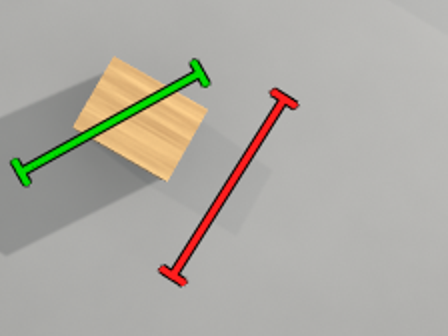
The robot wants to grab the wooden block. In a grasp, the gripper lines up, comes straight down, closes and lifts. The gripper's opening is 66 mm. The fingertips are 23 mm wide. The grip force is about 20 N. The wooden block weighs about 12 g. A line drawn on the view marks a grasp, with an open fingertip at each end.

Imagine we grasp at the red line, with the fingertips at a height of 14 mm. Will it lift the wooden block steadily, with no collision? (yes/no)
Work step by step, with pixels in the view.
Open fingertips: (172, 275) and (284, 98)
Way in: clear.
Between the pads: nothing. They close 7 mm to the side of it.
Answer: no
